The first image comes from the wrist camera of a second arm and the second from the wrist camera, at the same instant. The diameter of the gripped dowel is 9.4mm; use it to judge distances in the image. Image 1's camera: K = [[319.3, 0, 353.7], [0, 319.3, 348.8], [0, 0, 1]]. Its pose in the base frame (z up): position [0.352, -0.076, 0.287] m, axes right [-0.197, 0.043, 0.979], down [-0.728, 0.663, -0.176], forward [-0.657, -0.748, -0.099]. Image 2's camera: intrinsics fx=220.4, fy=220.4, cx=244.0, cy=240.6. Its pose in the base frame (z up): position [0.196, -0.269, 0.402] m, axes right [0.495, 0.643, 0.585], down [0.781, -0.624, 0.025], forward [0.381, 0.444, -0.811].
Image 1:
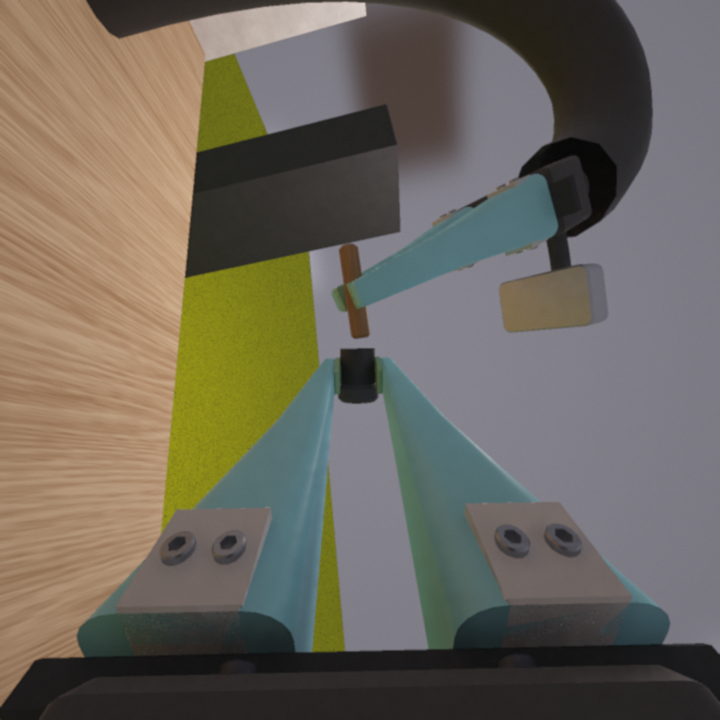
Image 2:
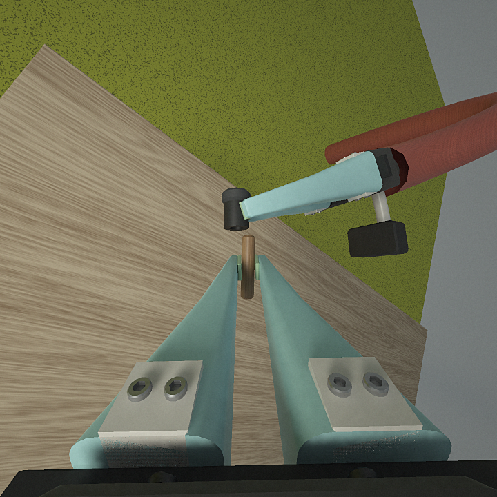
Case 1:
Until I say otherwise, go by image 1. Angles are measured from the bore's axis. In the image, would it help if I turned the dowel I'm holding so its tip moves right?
No

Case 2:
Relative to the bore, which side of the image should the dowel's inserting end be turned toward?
Left

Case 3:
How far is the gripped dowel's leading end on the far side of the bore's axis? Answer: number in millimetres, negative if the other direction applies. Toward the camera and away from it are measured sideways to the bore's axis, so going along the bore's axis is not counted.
-8.9

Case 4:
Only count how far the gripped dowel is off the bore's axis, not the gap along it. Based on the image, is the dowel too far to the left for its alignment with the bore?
No

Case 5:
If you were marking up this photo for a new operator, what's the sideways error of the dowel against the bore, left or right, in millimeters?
Right, 2.0 mm
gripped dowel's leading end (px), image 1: (361, 338)
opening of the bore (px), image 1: (357, 348)
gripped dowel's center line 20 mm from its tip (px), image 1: (355, 296)
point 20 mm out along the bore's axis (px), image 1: (356, 309)
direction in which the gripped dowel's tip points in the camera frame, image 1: [0.14, 0.99, 0.01]
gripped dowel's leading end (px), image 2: (248, 235)
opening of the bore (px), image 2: (236, 228)
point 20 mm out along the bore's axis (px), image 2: (237, 256)
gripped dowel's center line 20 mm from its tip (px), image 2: (248, 263)
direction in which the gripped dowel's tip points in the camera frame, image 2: [0.03, -1.00, 0.03]
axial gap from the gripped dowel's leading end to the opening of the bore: 4.8 mm
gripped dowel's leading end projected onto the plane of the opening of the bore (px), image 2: (248, 228)
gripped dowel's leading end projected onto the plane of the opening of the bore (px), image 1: (361, 348)

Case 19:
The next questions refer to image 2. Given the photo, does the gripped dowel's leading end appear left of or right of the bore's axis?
right
